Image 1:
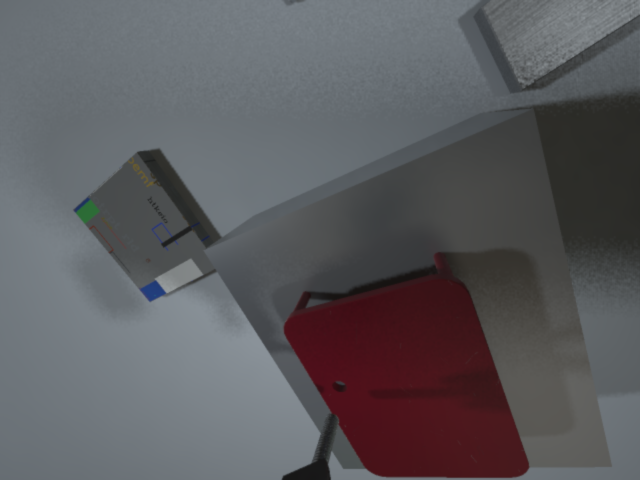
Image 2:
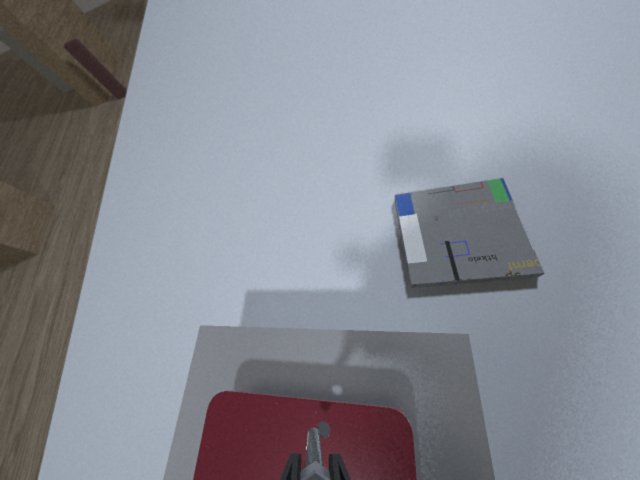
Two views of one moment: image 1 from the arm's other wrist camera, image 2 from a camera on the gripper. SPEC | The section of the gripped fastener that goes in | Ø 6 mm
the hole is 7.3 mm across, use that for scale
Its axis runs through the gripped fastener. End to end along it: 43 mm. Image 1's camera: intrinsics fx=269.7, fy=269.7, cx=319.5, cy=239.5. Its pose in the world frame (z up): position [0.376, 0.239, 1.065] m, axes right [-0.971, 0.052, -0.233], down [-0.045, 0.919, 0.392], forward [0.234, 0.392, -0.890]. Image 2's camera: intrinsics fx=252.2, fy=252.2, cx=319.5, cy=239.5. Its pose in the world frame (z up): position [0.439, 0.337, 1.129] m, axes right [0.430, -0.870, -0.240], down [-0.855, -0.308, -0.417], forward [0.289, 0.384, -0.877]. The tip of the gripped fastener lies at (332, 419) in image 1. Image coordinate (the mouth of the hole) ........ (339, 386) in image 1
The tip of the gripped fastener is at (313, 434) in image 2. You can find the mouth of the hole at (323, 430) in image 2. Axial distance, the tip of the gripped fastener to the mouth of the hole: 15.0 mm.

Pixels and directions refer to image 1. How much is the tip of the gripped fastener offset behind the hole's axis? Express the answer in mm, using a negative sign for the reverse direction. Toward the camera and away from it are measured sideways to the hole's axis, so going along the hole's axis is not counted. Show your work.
Image 1: tip at (332, 419), hole at (339, 386)
Image 2: tip at (313, 434), hole at (323, 430)
Let g be the gap along the axis, d the offset away from image 1's camera, and s the offset to the right in image 1
s ≈ -0.3 mm
In image 1 it looks 12.8 mm out along the axis: 0.79 g + 0.61 d = 12.8
In image 2 it looks -1.6 mm across the axis (right is positive): -0.97 d + 0.23 s = -1.6
Solving: g = 15.0 mm, d = 1.6 mm
Answer: 1.6

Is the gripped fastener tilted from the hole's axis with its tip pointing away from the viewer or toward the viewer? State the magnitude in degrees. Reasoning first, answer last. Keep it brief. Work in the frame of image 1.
Tip at (332, 419)
10 mm back along its center line: (327, 437)
If it were straight, that would be at (327, 443)
The difference has a component of 4.3 px toward the viewer
At about 1.49 px/mm, that's 4.3 / 1.49 = 2.9 mm
Its tail end leans asin(2.9 / 10) = 17° that way, so its tip points away from the viewer
Answer: away, 17 deg
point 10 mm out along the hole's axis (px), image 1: (335, 406)
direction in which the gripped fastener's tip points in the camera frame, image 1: [0.26, -0.10, 0.96]
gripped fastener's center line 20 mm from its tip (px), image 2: (314, 455)
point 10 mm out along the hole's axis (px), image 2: (318, 435)
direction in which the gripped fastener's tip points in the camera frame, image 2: [-0.04, 0.32, 0.95]
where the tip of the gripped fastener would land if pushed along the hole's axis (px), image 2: (321, 427)
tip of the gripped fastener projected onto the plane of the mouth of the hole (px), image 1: (338, 388)

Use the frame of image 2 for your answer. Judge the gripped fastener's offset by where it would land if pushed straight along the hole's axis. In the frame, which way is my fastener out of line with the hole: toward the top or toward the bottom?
top
